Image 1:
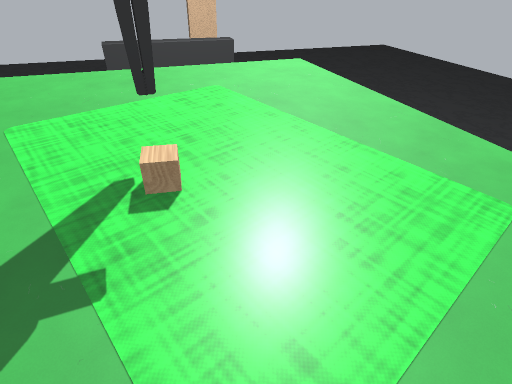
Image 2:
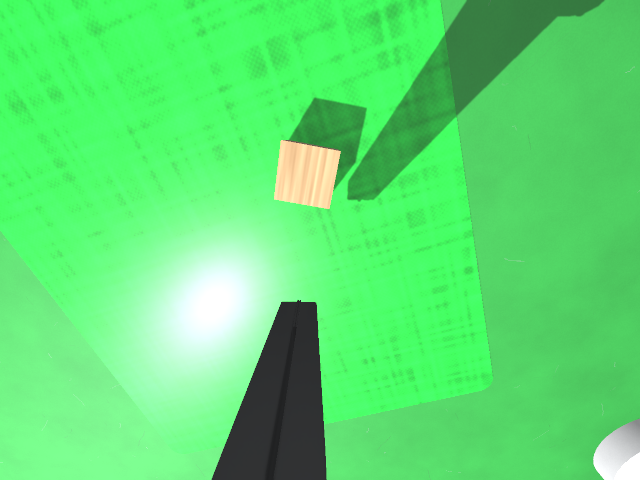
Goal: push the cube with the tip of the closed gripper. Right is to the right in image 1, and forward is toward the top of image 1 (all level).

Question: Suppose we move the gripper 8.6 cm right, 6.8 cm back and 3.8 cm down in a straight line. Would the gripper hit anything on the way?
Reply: No
